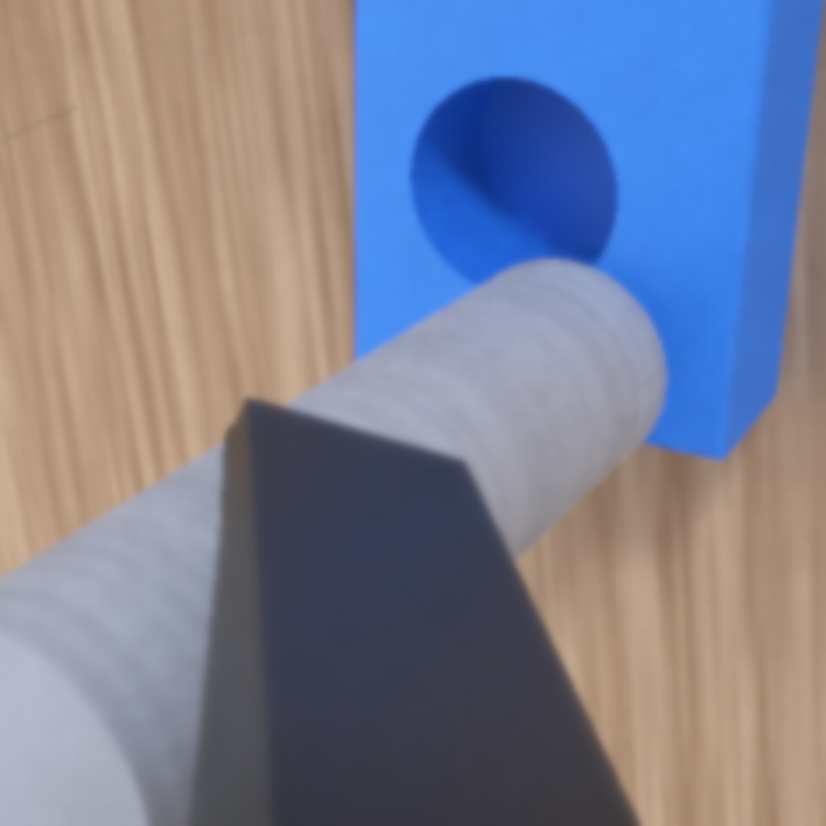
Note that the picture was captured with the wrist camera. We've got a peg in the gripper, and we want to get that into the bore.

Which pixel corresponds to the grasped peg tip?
(560, 365)

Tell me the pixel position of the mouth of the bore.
(510, 189)

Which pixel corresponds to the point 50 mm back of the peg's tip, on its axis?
(268, 587)

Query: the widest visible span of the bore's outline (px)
225 px

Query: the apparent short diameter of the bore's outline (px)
201 px

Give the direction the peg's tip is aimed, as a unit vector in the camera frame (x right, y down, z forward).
[0.55, -0.33, 0.77]

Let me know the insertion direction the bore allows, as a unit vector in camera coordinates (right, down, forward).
[0.53, -0.36, 0.77]

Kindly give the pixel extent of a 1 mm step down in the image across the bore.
10.3

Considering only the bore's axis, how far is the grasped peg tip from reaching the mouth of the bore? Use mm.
2 mm

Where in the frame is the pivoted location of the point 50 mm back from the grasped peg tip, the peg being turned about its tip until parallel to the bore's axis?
(282, 606)

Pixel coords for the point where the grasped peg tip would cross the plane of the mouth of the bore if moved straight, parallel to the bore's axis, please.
(566, 360)

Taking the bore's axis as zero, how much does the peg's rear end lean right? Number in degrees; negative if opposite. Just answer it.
-1.3

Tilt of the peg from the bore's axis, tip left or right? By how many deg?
right, 1.3°

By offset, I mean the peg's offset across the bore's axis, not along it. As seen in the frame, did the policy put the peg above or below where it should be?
Below

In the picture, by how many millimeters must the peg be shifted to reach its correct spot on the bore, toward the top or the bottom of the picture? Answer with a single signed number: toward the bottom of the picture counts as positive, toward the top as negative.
-16 mm

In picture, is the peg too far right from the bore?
Yes

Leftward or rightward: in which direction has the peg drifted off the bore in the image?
Rightward

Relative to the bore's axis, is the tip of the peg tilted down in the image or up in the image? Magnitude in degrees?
down, 1.4°
